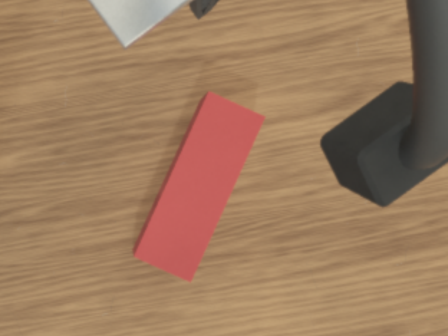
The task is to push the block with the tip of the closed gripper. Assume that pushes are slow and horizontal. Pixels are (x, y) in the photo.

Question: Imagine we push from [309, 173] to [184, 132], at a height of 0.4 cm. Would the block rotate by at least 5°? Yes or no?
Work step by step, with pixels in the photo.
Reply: In the photo, it goes mostly left.
The center of mass is at [195, 186].
The push's line passes above the center of mass.
Pushing left, above the center of mass, turns it counterclockwise.
Answer: Yes
